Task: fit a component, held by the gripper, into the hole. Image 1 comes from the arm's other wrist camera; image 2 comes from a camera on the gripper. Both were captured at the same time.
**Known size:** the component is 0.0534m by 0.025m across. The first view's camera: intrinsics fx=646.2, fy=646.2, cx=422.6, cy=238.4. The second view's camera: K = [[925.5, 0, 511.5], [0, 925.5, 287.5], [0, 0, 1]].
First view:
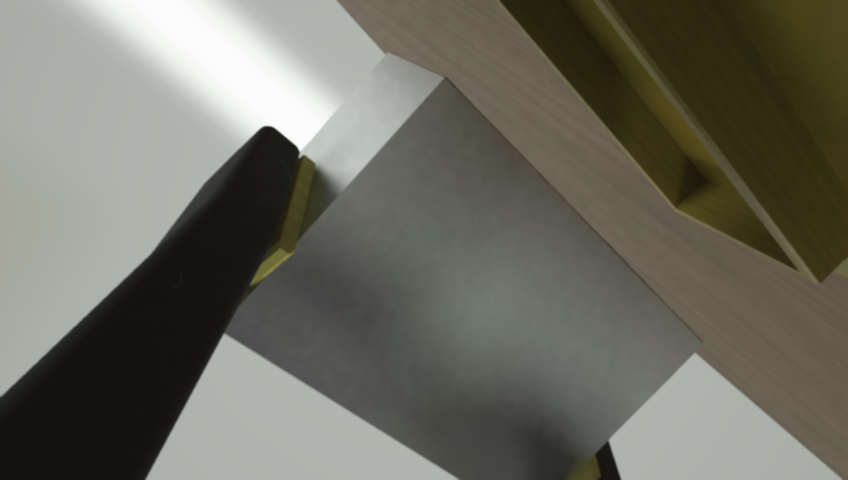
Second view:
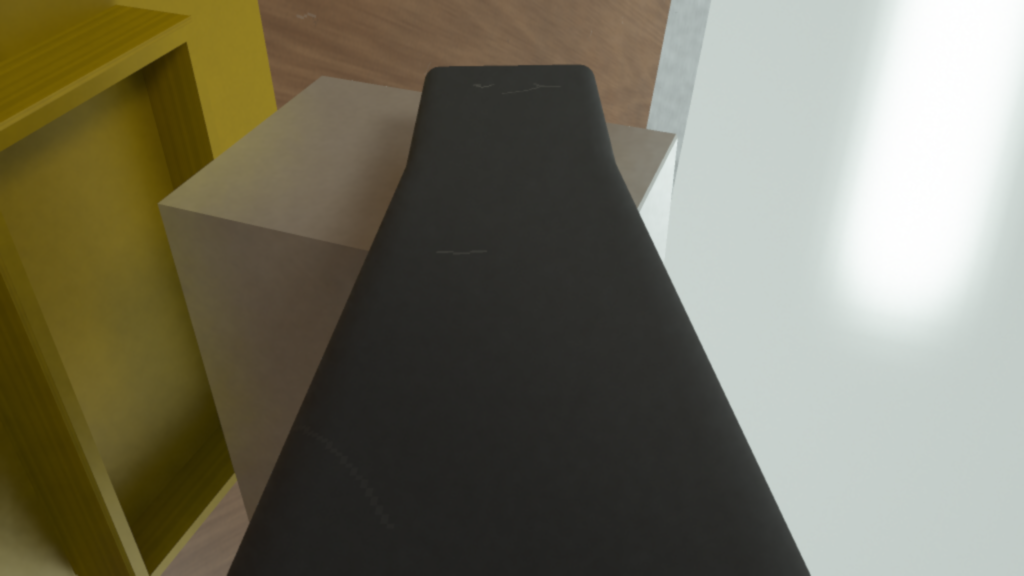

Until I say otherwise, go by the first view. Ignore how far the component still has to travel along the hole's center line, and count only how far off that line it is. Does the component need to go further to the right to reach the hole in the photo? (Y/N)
Y

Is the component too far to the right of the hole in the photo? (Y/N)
N

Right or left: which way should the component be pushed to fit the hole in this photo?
It should be pushed to the right.
